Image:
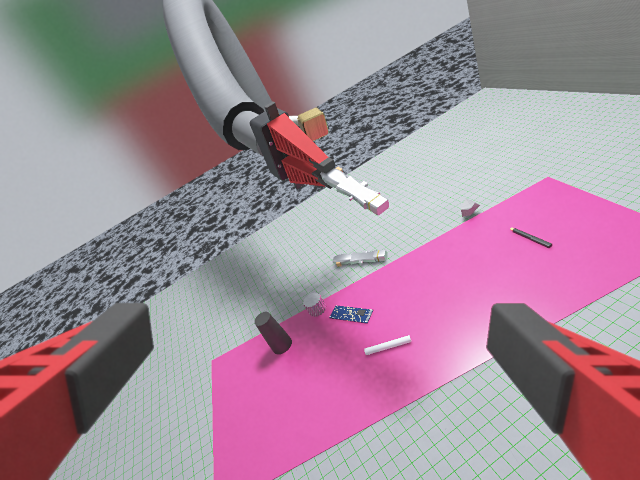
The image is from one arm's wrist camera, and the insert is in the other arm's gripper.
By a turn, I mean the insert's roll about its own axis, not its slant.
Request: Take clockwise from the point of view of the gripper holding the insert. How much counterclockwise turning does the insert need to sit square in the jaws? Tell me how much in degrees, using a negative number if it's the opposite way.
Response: 0
